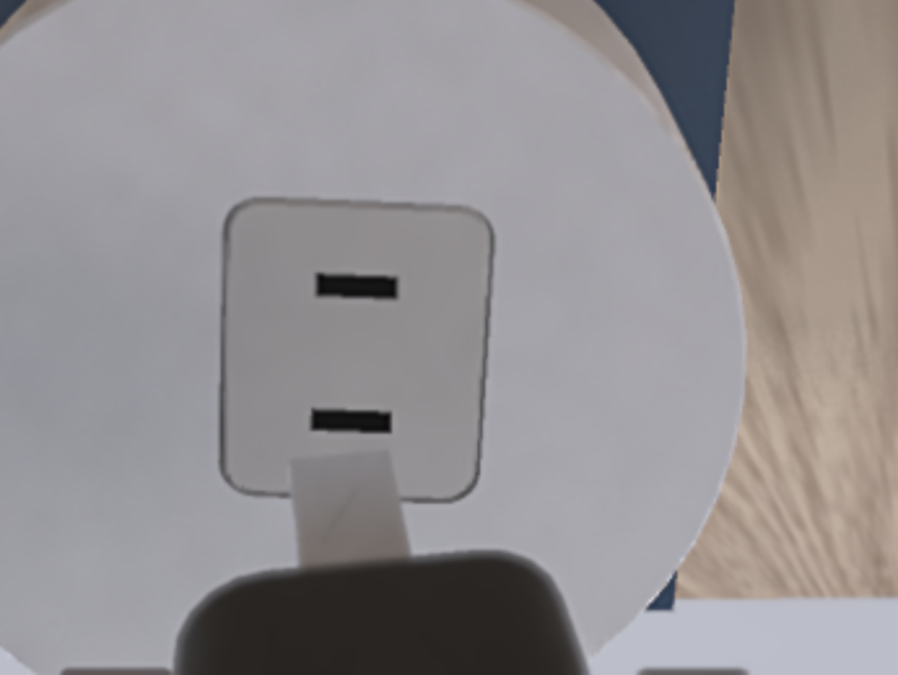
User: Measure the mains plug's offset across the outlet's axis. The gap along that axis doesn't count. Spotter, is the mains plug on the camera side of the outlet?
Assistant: Yes
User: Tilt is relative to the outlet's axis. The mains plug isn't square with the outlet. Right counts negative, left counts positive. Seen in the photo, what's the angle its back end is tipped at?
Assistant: -8°
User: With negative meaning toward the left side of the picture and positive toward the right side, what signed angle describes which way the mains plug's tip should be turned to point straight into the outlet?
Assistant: +8°
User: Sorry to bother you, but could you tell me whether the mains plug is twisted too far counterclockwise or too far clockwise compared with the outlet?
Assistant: Counterclockwise
